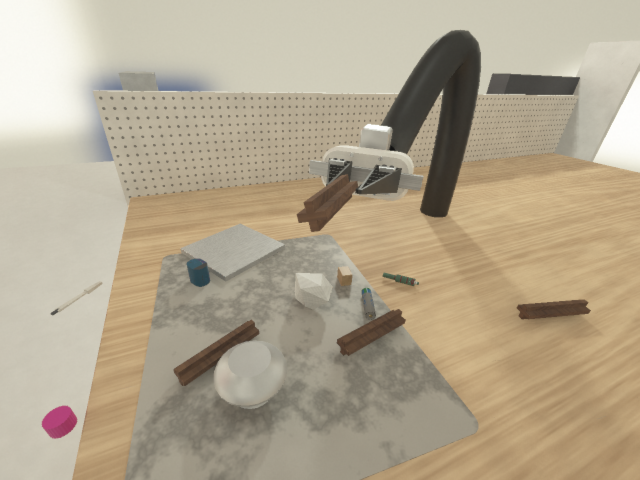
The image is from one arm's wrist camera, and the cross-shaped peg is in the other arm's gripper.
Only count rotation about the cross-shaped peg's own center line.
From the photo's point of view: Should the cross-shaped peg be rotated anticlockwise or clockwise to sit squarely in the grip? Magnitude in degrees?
Clockwise, 19°
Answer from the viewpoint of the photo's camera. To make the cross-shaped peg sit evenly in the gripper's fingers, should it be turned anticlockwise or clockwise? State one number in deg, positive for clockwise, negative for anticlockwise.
19
